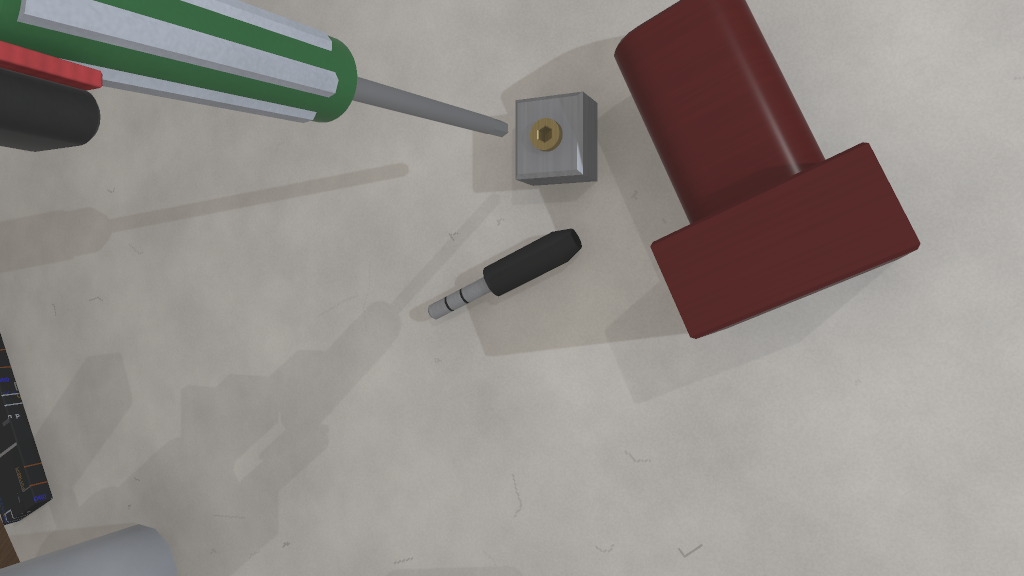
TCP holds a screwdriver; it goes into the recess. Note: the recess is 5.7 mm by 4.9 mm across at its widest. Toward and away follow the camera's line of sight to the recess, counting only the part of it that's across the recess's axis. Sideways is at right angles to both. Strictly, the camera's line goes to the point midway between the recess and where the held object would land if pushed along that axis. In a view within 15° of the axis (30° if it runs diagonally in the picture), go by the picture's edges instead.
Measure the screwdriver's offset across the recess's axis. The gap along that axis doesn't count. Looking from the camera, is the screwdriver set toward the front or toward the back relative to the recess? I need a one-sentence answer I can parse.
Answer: It is set toward the back.

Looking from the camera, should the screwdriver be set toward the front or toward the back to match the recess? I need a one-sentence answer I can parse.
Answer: It should be set toward the front.

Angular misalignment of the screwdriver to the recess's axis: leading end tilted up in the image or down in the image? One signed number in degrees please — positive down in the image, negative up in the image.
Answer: -5

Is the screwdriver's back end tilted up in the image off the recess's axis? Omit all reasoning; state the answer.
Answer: No
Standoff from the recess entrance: 18.2 mm
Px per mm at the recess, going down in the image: 3.0
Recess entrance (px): (544, 134)
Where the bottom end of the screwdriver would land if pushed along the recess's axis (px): (524, 140)
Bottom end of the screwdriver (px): (502, 129)
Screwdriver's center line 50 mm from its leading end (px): (418, 106)

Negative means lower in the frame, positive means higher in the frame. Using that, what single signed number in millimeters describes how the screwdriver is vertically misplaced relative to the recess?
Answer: -5.0 mm

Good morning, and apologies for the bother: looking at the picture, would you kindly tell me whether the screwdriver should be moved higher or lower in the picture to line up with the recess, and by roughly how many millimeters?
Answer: Higher, by 5.0 mm
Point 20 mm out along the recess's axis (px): (520, 121)
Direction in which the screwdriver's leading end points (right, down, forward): [0.42, -0.09, 0.90]
